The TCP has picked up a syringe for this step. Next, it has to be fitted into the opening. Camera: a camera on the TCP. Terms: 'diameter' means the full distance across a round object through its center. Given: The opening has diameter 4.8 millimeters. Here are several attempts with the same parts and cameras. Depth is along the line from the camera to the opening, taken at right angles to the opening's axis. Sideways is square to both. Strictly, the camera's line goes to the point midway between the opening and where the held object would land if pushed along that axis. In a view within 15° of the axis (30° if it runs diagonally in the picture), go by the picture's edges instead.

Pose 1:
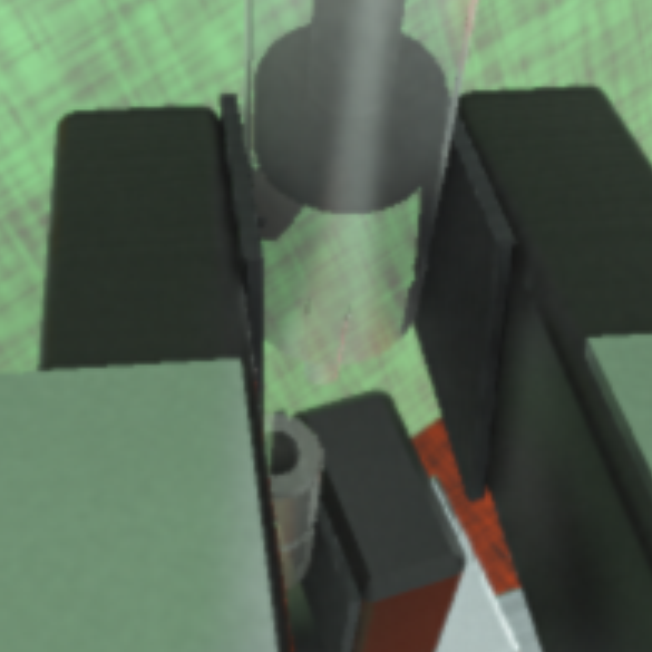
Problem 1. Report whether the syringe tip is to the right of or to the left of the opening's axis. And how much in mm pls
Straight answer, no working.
3.6 mm right

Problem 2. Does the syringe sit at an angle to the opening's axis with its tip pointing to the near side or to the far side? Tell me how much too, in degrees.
0 degrees

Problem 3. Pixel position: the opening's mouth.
(275, 453)

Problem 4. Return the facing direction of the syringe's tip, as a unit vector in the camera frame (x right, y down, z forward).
[0.00, 0.65, 0.76]

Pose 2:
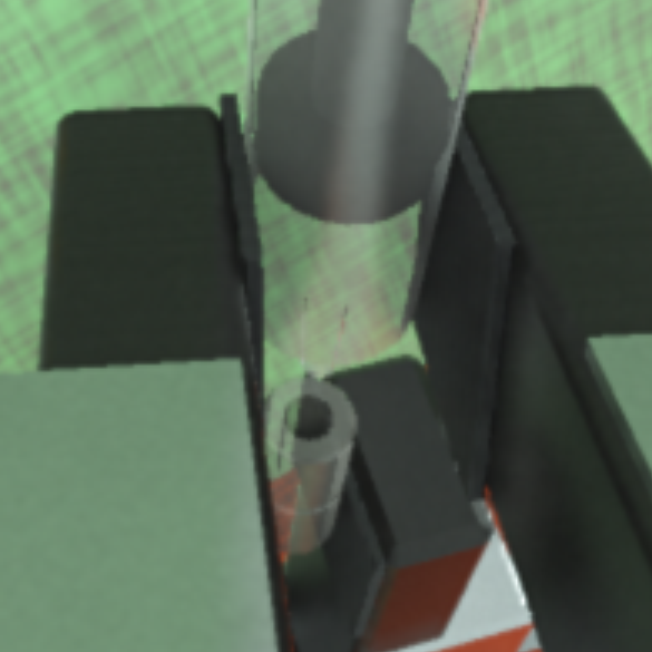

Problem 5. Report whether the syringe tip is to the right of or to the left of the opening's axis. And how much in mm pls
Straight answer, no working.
0.0 mm

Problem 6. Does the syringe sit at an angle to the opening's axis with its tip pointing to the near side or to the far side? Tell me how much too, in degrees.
0 degrees

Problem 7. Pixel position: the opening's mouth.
(308, 417)

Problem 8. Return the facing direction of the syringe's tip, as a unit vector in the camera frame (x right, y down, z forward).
[-0.01, 0.62, 0.79]

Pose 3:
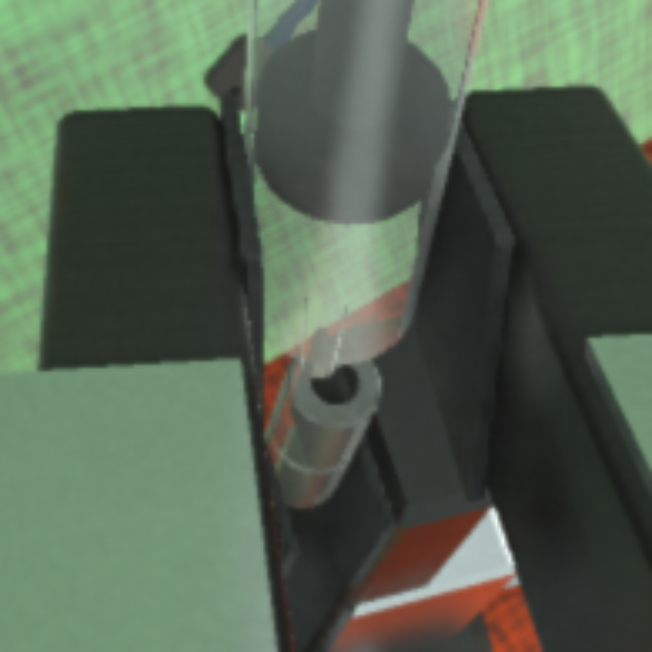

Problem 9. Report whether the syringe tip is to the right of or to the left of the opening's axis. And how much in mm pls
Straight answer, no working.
2.1 mm left

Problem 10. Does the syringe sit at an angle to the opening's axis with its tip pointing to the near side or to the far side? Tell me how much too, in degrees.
2 degrees to the near side

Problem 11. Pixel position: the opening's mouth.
(334, 381)

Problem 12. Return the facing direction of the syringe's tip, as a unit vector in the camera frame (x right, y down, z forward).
[-0.01, 0.62, 0.79]

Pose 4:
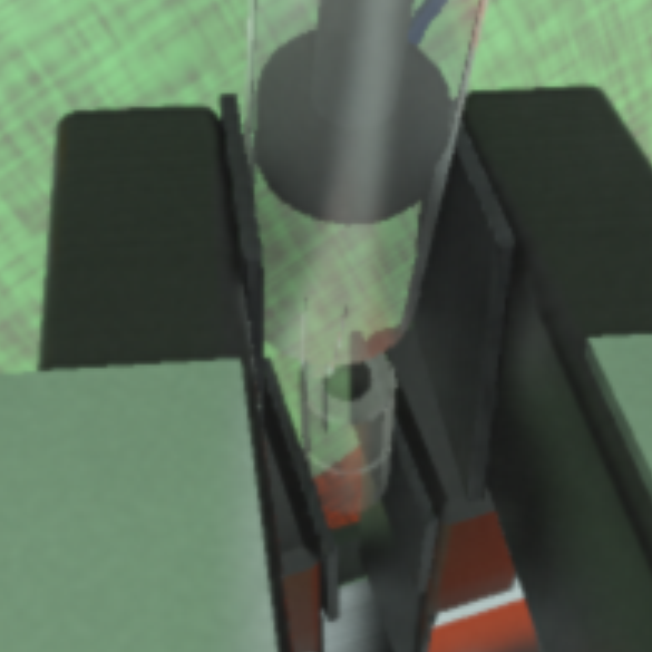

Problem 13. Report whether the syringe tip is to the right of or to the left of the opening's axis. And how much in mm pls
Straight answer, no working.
2.7 mm left

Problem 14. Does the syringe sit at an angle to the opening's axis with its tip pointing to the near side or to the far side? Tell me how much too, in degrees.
2 degrees to the near side

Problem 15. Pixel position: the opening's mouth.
(347, 378)

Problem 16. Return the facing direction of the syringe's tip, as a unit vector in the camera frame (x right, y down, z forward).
[-0.01, 0.62, 0.79]

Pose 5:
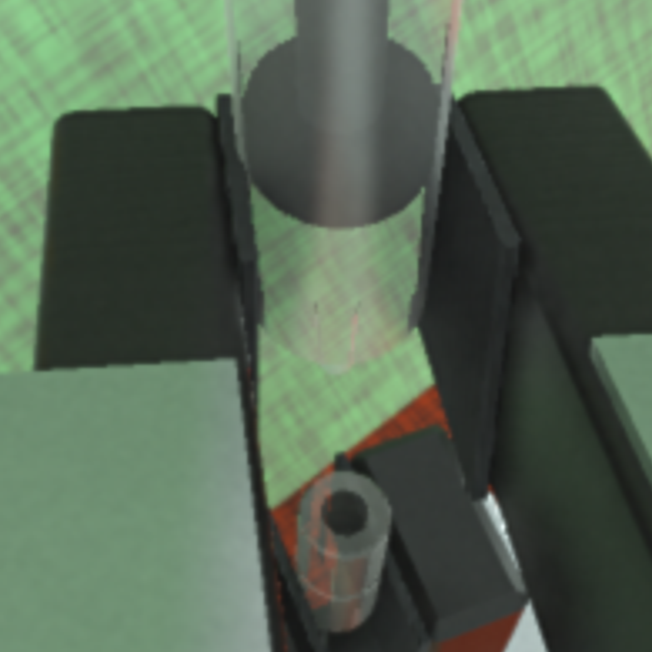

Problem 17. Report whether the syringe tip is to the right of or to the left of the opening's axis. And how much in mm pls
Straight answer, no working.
2.4 mm left

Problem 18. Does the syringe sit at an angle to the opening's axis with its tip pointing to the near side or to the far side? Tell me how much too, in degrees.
0 degrees

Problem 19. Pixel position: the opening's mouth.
(344, 512)

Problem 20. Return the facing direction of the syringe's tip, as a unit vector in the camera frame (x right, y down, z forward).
[0.06, 0.60, 0.80]

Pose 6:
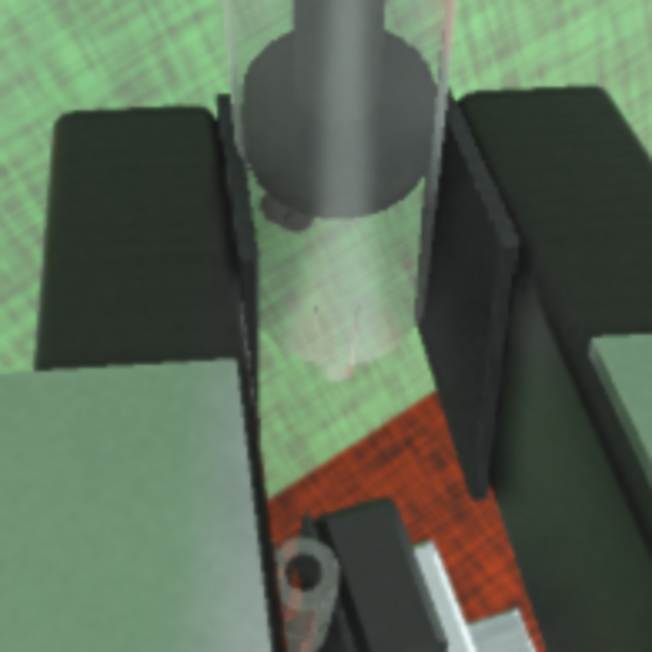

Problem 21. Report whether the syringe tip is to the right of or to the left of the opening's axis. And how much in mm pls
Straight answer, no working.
0.4 mm left

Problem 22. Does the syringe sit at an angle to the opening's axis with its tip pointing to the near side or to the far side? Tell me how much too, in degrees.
3 degrees to the near side

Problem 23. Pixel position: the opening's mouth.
(303, 572)

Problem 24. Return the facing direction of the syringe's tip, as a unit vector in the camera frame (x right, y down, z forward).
[0.06, 0.63, 0.77]
